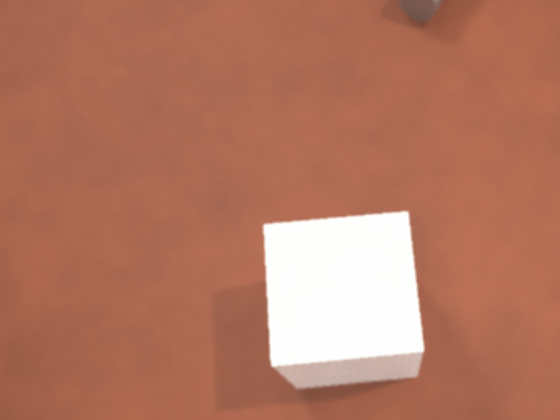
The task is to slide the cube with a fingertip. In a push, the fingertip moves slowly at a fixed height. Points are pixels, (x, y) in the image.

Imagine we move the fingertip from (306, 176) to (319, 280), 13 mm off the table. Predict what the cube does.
It slides, and turns counterclockwise by about 35° (seen from above).
